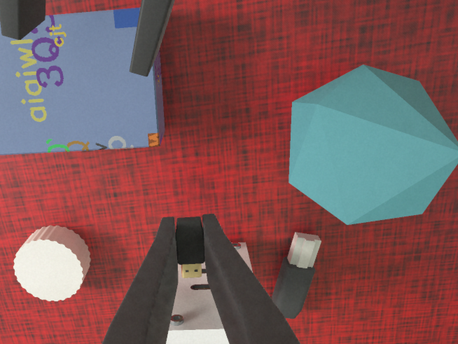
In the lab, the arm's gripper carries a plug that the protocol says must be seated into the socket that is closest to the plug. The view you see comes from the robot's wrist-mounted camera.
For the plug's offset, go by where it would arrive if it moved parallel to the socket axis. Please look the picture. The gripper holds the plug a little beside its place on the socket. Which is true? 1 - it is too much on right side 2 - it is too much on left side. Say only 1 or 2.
2

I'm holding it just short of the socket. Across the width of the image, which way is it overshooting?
To the left.

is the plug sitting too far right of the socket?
no

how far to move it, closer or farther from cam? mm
farther, 2.3 mm

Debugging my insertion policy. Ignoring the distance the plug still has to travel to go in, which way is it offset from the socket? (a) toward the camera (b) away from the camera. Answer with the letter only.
a

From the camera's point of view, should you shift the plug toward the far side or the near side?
The far side
